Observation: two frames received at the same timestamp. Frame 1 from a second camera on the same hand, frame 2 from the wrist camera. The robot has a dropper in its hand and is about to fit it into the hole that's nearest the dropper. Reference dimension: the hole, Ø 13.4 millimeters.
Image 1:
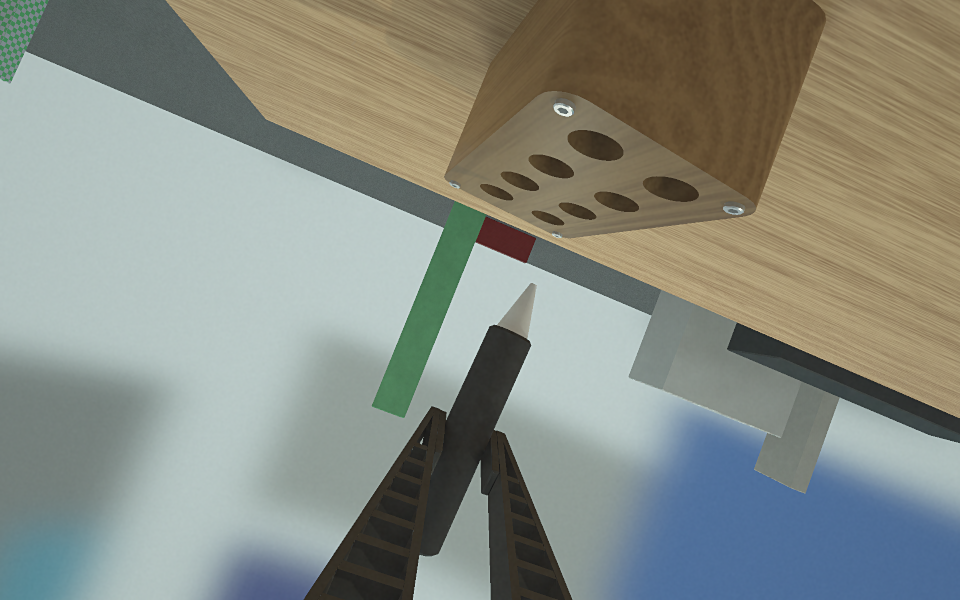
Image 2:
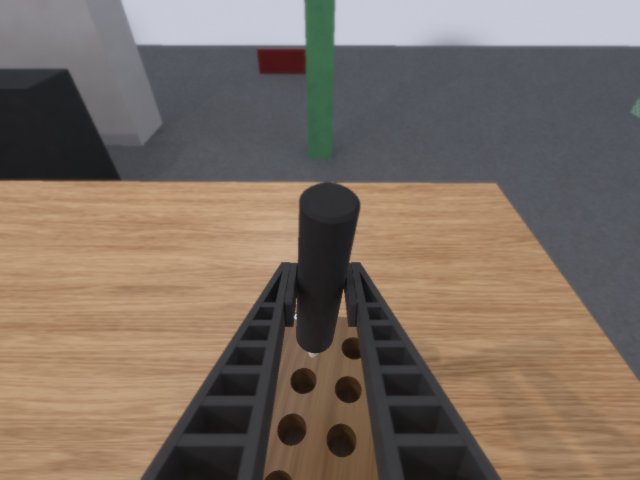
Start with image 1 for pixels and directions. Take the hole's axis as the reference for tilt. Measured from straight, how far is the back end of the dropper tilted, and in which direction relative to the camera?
5°, toward the camera
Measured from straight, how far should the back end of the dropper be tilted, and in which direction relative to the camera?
5°, away from the camera
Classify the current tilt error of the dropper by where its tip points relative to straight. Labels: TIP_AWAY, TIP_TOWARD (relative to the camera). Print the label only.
TIP_AWAY
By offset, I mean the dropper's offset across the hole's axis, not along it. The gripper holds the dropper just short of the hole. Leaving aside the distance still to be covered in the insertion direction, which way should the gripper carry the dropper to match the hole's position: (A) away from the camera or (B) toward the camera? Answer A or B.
A
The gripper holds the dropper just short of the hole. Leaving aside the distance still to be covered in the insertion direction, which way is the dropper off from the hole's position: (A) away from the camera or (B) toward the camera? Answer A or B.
B
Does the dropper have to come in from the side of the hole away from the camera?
No
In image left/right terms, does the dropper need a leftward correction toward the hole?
No
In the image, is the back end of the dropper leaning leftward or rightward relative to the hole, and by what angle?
Leftward, 3°
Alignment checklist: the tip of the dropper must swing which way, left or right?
left
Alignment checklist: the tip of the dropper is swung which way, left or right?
right
